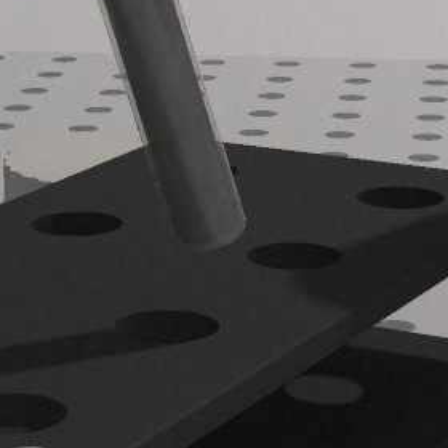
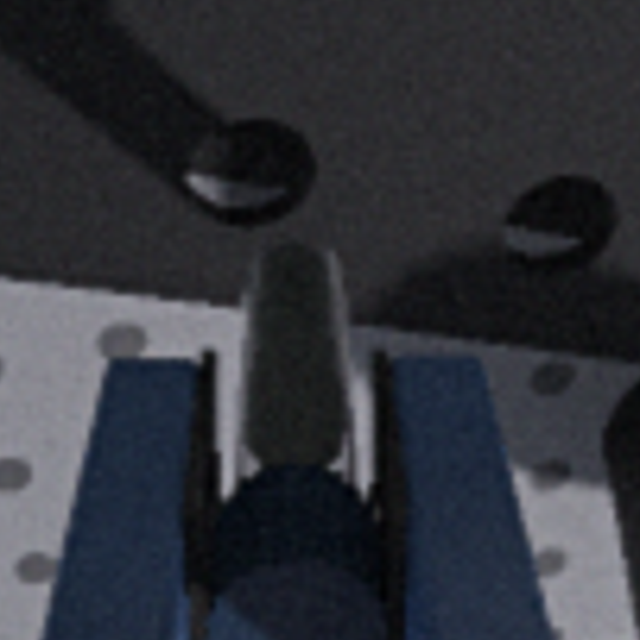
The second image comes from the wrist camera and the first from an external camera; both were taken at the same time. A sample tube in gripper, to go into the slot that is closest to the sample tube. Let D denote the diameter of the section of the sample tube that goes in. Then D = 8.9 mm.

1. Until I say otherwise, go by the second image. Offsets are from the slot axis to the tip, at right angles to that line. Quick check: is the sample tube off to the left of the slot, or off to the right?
It's off to the right.
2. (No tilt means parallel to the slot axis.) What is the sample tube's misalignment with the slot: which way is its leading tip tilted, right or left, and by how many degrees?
Right, 6 degrees
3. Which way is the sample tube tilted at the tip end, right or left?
Right
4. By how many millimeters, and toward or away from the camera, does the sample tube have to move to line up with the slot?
5 mm toward the camera.
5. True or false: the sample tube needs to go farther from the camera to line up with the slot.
False
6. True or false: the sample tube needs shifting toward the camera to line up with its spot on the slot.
True
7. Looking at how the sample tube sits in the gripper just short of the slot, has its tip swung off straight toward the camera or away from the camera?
Its tip has swung 16° away from the camera.
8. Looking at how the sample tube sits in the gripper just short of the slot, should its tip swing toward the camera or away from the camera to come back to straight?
Its tip should swing 16° toward the camera.
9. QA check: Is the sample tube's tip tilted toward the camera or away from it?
The tip is tilted 16° away from the camera.
